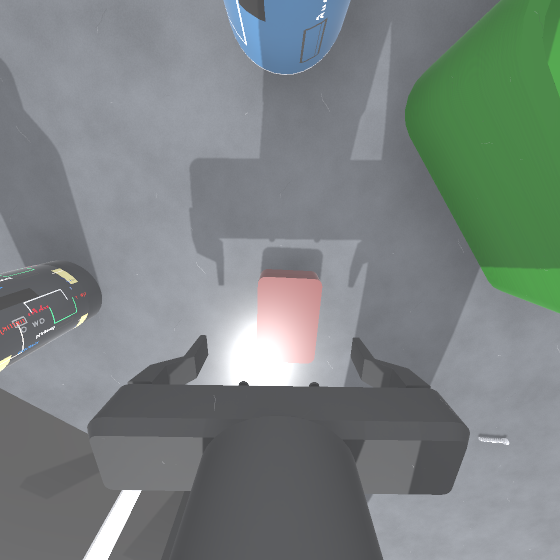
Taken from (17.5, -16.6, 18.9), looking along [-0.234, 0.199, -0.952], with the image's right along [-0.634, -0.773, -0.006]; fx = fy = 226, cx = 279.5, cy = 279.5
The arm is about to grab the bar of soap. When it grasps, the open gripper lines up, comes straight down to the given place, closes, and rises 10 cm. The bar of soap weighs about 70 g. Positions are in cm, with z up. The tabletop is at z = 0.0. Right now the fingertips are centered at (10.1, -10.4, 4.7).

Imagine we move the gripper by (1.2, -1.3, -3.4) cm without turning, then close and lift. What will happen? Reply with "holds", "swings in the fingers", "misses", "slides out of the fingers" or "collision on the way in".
holds

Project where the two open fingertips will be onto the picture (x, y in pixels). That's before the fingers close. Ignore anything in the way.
(220, 304) and (344, 306)

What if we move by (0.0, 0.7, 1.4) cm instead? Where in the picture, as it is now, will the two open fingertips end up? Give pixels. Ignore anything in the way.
(193, 362) and (349, 365)

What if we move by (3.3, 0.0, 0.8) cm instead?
(168, 318) and (327, 320)

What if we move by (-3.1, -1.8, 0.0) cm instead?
(254, 359) and (395, 361)

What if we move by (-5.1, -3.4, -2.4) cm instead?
(286, 347) and (410, 348)

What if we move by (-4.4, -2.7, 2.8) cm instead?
(272, 394) and (439, 396)

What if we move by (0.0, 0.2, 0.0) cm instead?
(205, 347) and (348, 349)
